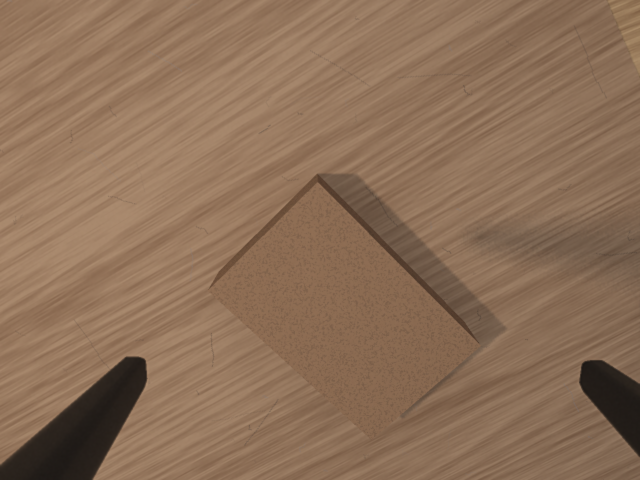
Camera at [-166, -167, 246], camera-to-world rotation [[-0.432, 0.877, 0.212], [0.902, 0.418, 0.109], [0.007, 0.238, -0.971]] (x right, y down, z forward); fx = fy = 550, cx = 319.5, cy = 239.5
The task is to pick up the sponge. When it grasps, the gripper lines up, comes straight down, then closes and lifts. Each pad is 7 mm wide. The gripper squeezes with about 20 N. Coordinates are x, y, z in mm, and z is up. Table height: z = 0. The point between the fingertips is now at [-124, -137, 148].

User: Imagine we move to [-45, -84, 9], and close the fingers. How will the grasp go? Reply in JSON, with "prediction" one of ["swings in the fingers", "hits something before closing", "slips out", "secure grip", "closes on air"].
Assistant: {"prediction": "slips out"}

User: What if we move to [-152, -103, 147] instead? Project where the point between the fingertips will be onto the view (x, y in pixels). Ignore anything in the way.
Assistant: [584, 322]
